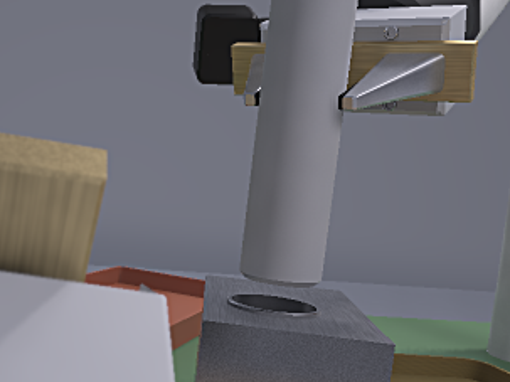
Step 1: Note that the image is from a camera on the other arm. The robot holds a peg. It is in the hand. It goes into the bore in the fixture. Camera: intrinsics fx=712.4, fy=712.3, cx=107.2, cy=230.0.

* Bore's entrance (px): [273, 303]
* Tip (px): [279, 280]
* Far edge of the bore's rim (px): [274, 296]
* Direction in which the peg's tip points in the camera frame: [-0.10, 0.99, 0.11]
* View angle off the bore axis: 80°
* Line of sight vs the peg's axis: 82°
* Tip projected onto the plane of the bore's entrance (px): [275, 308]
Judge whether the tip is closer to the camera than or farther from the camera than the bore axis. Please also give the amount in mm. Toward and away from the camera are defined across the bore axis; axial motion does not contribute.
Hard to tell from this view: somewhere between 14.0 mm closer and 1.0 mm farther. I'd look again from closer, or from another side.
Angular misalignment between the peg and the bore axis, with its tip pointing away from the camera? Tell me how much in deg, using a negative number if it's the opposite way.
0
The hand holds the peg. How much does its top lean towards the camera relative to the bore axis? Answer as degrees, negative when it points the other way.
0
